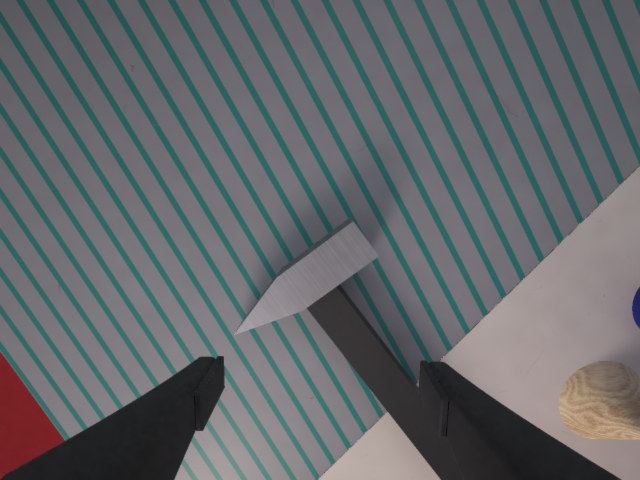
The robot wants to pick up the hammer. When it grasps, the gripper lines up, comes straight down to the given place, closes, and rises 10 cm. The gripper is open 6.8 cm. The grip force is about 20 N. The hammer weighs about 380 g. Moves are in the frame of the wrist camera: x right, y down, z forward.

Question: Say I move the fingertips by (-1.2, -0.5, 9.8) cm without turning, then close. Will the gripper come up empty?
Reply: Yes.

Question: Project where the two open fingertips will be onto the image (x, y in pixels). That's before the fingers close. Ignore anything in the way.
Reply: (247, 306) and (356, 308)

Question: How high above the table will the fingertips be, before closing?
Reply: 0.6 cm

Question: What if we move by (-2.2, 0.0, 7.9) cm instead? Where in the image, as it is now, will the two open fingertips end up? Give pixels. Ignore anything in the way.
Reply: (224, 320) and (342, 322)

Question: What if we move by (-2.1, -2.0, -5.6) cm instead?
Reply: (41, 373) and (392, 381)

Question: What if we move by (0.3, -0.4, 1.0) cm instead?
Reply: (239, 350) and (419, 354)

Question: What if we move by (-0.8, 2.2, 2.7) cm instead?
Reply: (222, 398) and (382, 402)

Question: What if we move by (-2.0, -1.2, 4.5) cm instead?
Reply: (207, 311) and (349, 314)

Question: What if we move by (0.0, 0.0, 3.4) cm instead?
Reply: (245, 343) and (397, 346)

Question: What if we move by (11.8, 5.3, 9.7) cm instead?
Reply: (455, 398) and (565, 401)
